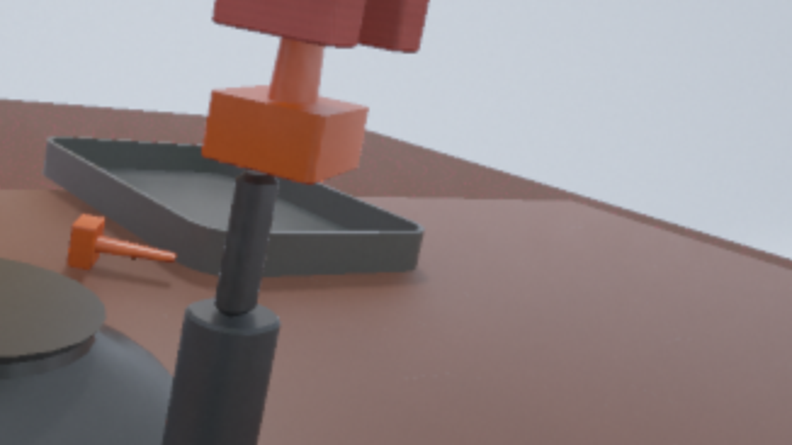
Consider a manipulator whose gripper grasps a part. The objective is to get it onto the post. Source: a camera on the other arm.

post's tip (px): (259, 172)
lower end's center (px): (281, 162)
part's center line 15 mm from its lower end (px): (300, 55)
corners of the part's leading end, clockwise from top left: (197, 156), (257, 143), (359, 168), (311, 186)
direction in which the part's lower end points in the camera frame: [-0.15, 0.97, 0.20]
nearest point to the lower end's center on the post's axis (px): (262, 156)
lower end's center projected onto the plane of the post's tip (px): (278, 179)
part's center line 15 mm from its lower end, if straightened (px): (301, 55)
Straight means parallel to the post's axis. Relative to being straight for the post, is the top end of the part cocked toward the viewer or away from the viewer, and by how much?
Toward the viewer, 1.7°
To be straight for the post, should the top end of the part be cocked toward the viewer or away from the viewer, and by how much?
Away from the viewer, 1.7°
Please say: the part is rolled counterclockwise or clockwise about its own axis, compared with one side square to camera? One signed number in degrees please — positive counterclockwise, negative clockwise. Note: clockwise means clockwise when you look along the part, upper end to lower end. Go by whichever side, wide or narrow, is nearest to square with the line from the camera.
-21.7
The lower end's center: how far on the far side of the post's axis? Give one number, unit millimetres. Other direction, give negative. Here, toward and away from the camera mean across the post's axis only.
-2.4
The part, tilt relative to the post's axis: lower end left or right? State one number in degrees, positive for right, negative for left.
+0.5
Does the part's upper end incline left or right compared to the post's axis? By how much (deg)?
left, 0.5°
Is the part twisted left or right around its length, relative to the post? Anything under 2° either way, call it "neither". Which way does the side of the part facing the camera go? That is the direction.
right
